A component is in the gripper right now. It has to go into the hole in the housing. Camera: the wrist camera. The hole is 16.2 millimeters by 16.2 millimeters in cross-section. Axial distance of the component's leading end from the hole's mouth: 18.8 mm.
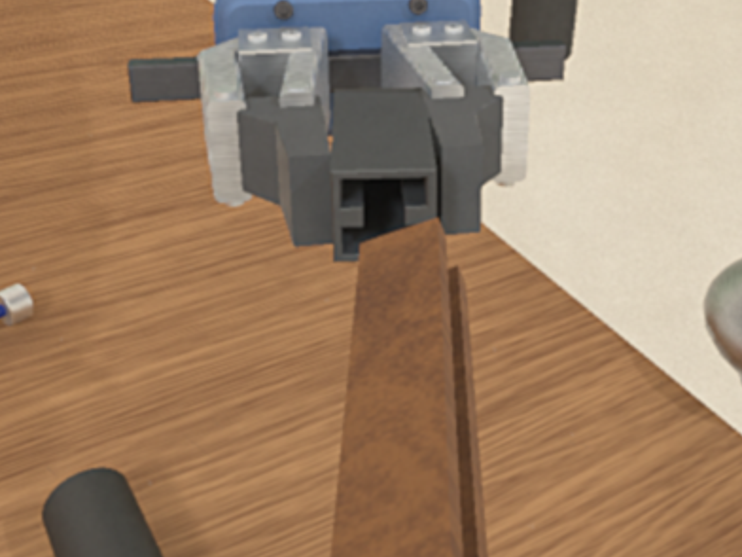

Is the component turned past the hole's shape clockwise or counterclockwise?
counterclockwise
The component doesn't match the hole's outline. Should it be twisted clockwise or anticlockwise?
clockwise
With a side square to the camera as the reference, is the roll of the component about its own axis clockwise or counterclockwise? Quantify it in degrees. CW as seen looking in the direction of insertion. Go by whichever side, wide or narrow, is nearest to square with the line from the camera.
counterclockwise, 21 deg
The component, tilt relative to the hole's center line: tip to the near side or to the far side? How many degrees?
0 deg
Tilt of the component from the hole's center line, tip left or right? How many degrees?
right, 3 deg
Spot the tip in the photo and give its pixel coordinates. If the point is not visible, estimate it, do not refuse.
[413, 264]
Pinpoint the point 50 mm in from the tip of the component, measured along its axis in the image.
[413, 461]
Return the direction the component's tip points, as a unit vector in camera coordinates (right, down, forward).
[-0.04, -0.41, 0.91]
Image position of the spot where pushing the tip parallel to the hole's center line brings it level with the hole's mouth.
[408, 212]
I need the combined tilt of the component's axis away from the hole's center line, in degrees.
3 deg
